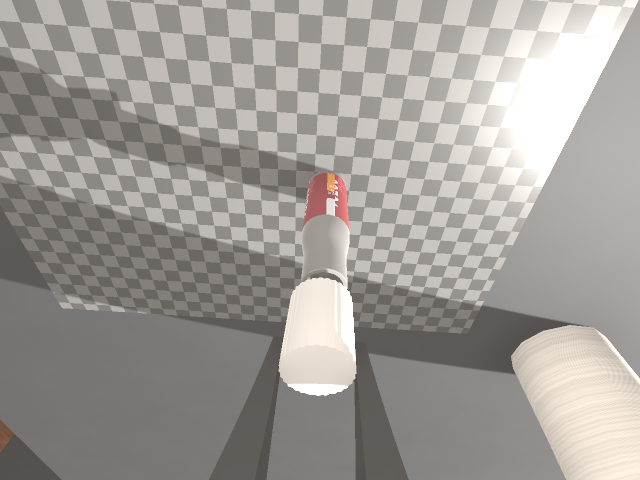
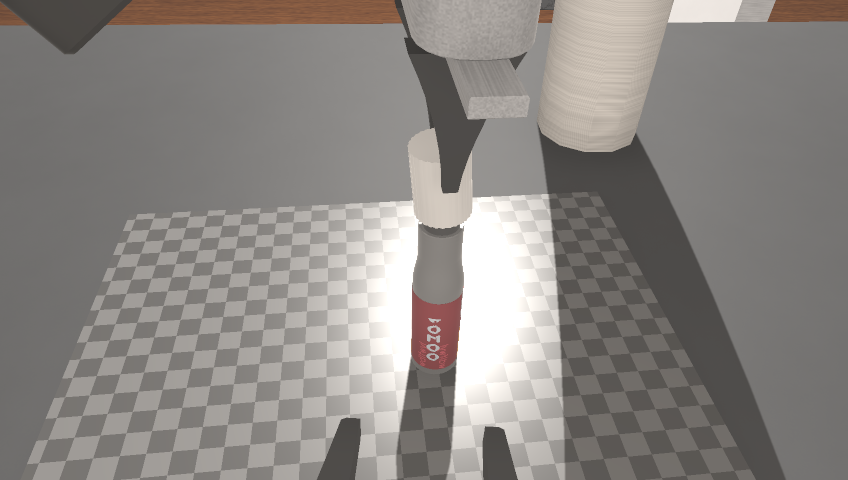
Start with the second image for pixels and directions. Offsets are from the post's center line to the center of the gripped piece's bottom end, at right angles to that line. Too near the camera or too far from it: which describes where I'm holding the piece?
Too near the camera.

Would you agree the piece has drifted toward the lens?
Yes

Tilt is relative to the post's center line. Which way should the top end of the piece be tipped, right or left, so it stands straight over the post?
It should be tipped right.
